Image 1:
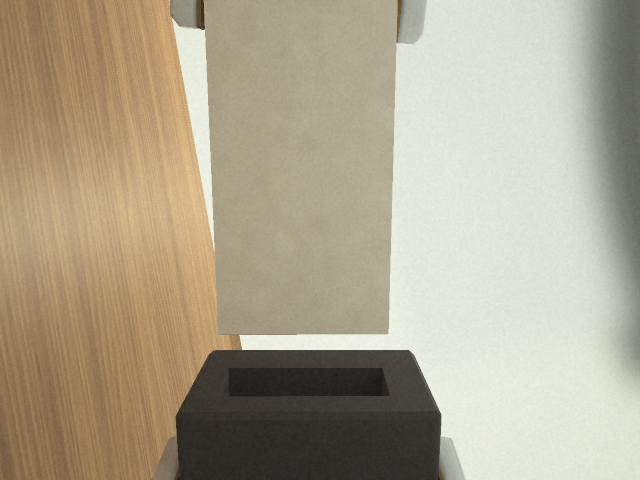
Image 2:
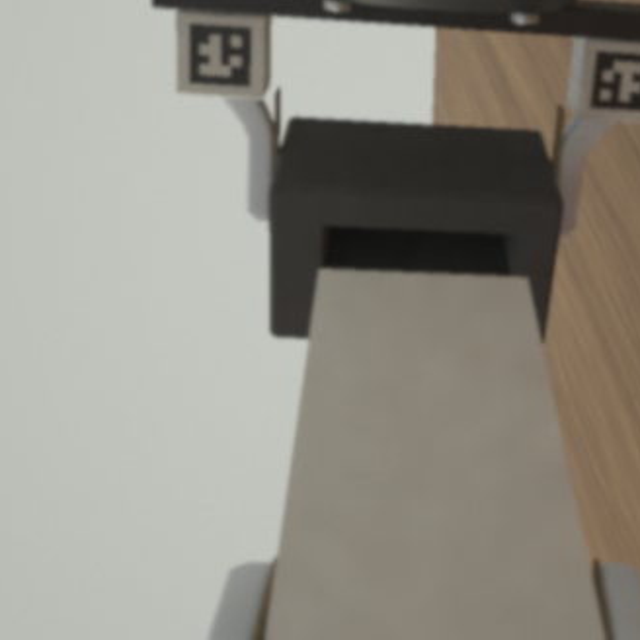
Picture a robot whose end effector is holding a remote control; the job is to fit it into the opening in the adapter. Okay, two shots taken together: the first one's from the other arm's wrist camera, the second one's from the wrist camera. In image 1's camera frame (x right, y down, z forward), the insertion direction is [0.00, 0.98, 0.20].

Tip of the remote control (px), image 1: [304, 324]
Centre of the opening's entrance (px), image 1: [304, 381]
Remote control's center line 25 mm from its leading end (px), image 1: [303, 222]
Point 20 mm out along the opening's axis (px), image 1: [303, 303]
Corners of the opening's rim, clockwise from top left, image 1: [228, 368], [382, 367], [390, 395], [216, 396]
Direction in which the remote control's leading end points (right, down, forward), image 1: [0.00, 0.98, 0.20]
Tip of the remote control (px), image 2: [421, 303]
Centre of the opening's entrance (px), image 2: [421, 262]
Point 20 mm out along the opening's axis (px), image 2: [423, 318]
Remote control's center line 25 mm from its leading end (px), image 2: [424, 386]
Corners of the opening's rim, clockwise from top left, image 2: [321, 225], [523, 234], [515, 298], [320, 290]
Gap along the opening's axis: 14.4 mm
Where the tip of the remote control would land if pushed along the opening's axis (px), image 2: [420, 264]
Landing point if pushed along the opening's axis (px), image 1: [304, 380]
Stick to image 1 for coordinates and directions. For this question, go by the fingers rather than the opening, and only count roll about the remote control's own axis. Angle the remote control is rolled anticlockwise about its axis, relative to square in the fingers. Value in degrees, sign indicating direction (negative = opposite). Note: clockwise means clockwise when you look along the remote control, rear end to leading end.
-4
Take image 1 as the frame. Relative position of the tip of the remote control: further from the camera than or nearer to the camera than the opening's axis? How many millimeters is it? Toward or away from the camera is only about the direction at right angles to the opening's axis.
Further, 0.5 mm
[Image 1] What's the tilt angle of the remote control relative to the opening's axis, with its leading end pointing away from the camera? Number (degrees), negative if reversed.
0
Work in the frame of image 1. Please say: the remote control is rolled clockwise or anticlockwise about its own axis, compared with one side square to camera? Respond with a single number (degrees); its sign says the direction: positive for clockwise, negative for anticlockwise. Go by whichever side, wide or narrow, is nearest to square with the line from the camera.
+2
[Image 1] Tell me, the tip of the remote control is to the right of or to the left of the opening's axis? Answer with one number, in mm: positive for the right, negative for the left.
+0.1
